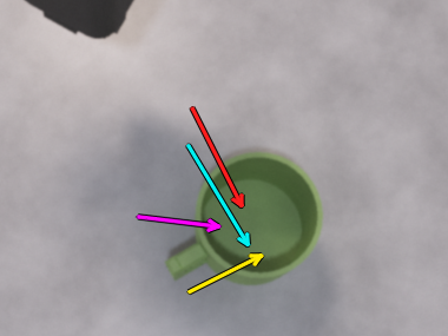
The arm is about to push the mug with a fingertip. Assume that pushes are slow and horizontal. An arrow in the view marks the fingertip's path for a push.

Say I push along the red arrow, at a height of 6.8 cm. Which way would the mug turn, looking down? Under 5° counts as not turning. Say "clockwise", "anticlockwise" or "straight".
straight
